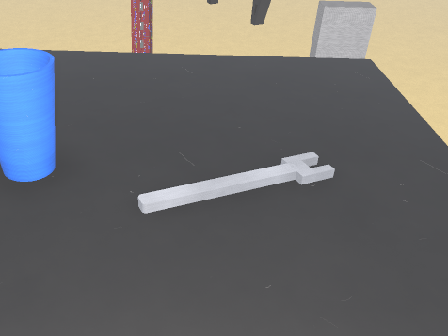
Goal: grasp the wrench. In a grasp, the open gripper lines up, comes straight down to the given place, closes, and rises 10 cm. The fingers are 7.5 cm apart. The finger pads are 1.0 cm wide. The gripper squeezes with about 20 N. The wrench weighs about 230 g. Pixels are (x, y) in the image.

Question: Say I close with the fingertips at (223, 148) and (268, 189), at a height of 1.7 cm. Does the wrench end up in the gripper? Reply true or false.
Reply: false
